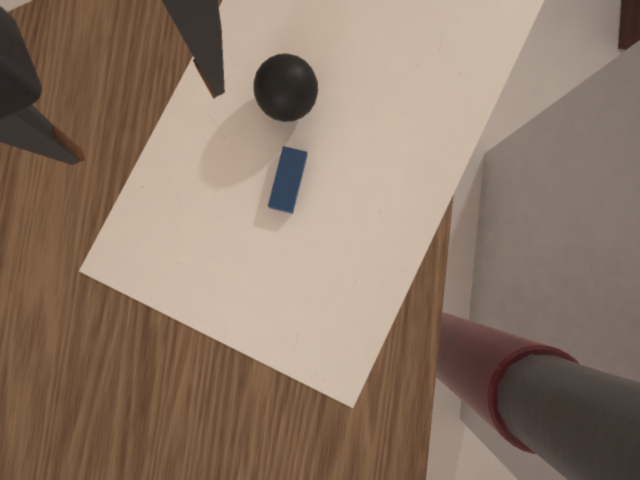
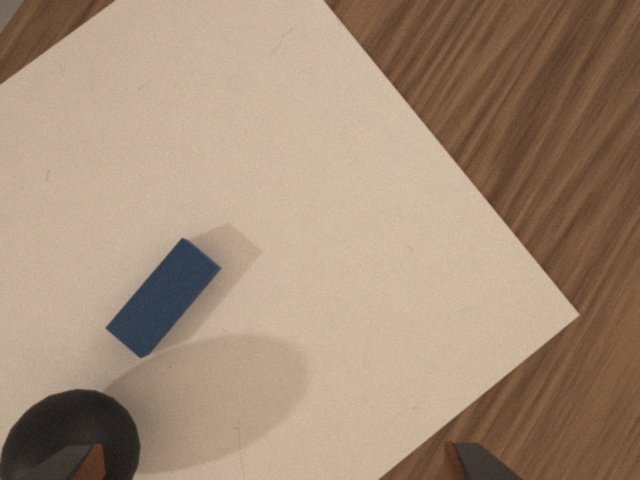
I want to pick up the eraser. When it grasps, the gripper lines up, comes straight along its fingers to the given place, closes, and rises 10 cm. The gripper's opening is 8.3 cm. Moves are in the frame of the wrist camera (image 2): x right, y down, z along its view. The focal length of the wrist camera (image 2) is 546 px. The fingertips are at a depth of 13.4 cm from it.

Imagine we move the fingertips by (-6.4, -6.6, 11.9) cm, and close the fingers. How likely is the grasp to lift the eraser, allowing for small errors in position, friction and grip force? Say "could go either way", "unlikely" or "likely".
unlikely

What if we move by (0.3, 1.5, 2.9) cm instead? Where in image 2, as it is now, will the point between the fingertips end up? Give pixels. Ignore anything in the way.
(293, 468)

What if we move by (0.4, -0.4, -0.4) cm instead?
(289, 446)

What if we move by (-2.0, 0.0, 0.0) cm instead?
(192, 456)

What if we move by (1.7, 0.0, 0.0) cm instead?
(345, 456)

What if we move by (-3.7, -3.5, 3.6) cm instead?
(166, 297)

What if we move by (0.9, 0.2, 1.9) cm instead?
(310, 437)
